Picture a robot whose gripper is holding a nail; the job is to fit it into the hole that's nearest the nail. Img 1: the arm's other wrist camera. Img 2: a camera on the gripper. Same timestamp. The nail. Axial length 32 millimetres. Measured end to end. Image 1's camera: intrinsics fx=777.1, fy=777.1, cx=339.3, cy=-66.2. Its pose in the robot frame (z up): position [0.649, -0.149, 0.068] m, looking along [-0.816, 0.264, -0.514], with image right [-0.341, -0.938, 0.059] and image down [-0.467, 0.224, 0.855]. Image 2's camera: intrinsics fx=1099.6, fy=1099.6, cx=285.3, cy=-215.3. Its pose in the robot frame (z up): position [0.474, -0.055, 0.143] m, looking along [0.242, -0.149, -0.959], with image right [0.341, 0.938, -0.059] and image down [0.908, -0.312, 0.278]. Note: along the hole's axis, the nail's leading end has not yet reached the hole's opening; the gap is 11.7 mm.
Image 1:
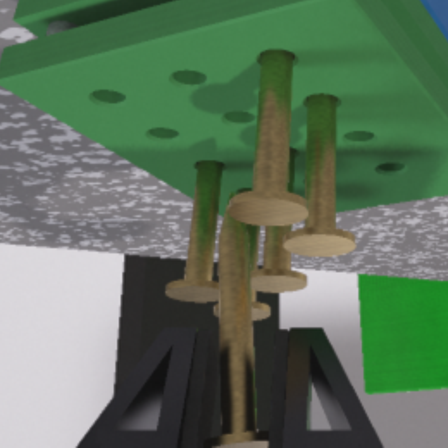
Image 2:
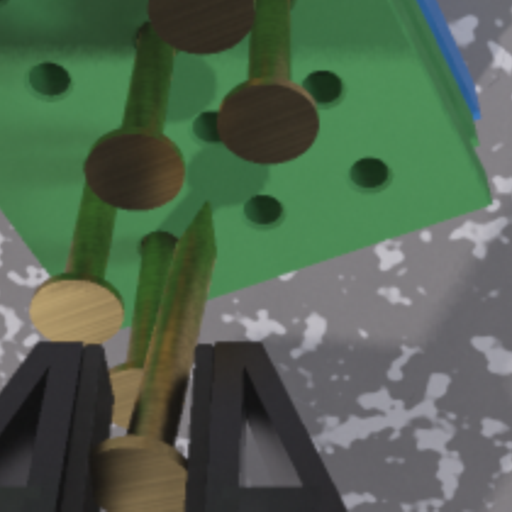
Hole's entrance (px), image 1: (239, 119)
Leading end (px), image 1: (232, 192)
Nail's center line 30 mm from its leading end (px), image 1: (239, 430)
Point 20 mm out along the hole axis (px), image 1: (228, 251)
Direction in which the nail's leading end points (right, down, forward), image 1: [-0.11, -0.78, 0.62]
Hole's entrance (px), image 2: (212, 129)
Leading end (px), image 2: (207, 203)
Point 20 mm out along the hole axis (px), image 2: (200, 263)
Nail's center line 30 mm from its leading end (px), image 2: (144, 466)
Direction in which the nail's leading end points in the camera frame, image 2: [0.11, -0.40, 0.91]
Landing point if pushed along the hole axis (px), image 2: (214, 130)
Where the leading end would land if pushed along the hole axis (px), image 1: (238, 119)
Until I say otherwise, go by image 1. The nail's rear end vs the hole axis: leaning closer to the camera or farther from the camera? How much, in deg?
Closer, 1 degree
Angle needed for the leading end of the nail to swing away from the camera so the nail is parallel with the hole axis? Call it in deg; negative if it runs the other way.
-1
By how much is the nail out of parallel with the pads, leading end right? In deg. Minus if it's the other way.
-7
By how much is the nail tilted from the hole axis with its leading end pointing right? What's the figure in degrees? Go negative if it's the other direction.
-7
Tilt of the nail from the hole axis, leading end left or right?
Left
